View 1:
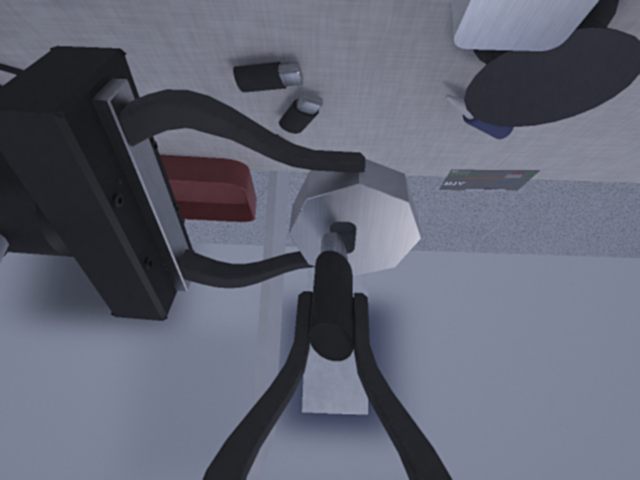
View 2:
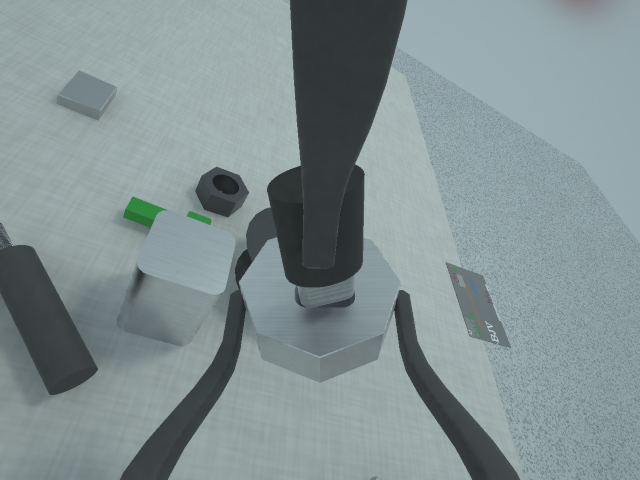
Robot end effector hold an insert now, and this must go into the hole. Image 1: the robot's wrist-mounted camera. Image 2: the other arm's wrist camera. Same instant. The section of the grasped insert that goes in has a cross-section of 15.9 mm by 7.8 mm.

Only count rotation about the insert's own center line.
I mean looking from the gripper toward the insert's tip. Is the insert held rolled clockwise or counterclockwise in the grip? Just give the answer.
counterclockwise
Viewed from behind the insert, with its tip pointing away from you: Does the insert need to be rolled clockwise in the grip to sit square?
yes
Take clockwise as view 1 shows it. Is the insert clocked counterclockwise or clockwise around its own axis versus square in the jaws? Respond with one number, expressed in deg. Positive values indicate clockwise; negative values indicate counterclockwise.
-13.3
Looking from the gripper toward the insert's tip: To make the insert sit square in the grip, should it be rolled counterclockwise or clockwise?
clockwise
